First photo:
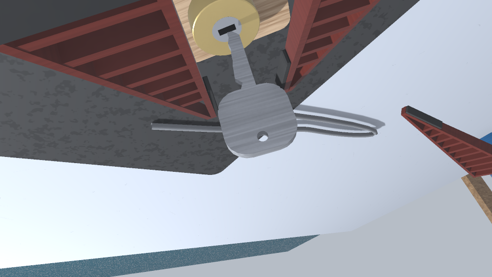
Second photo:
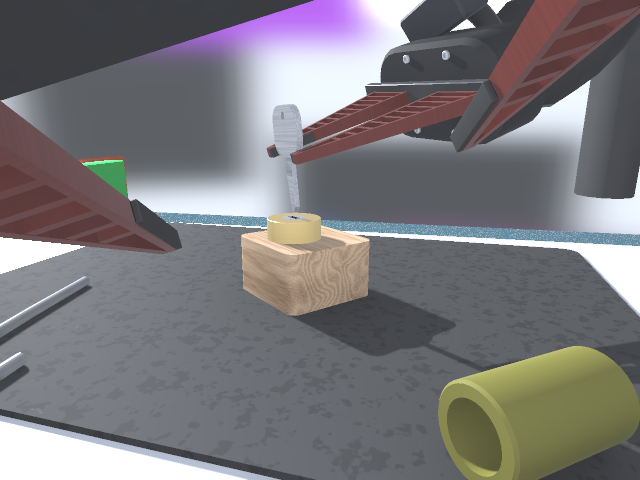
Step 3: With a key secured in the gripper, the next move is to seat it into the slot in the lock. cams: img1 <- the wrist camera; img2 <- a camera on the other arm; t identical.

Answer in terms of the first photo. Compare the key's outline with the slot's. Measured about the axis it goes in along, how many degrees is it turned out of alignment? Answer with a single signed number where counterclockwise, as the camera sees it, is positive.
-6.9 degrees
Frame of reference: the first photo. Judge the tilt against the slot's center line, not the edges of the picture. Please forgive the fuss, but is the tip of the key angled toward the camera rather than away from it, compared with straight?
Yes
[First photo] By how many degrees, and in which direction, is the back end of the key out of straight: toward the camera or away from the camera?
4.8°, away from the camera
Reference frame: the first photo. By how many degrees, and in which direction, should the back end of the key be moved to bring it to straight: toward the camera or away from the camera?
4.8°, toward the camera
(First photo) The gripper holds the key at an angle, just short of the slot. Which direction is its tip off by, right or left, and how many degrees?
Right, 1.6 degrees
